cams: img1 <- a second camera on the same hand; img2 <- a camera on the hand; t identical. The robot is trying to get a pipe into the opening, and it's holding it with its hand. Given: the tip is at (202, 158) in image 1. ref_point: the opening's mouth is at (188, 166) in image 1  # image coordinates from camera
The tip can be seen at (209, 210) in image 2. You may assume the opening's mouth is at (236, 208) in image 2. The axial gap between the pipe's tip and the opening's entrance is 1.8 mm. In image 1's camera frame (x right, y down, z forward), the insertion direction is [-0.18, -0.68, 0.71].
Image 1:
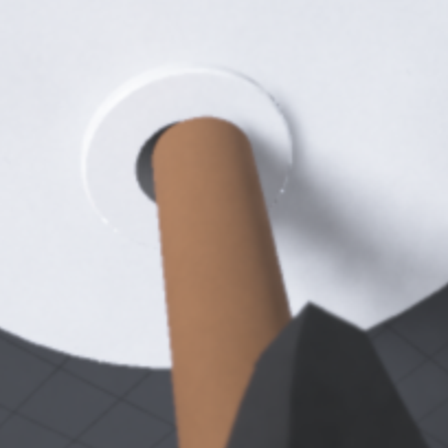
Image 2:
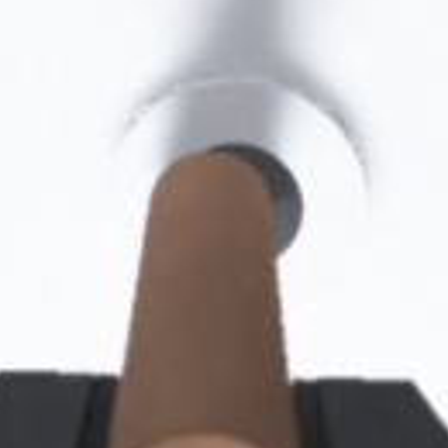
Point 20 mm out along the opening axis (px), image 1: (213, 264)
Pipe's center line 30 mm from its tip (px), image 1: (232, 338)
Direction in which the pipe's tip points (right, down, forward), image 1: [-0.13, -0.74, 0.66]
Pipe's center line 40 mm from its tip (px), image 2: (205, 390)
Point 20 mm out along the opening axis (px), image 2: (219, 279)
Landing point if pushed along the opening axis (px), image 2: (210, 204)
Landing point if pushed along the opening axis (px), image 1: (200, 151)
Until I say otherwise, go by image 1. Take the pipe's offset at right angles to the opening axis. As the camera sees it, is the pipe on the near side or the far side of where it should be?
the near side
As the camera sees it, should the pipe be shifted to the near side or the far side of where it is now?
the far side
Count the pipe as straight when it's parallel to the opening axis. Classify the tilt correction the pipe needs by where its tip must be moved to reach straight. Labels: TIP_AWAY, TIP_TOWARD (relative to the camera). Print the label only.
TIP_AWAY
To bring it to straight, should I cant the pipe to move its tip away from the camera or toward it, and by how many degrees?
Tip away from the camera, 3°
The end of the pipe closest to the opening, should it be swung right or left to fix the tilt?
It should be swung left.
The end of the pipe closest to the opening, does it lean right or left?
It leans right.
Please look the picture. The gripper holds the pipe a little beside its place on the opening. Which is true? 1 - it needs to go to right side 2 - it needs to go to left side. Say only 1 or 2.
2
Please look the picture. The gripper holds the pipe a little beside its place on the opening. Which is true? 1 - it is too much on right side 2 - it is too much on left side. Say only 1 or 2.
1
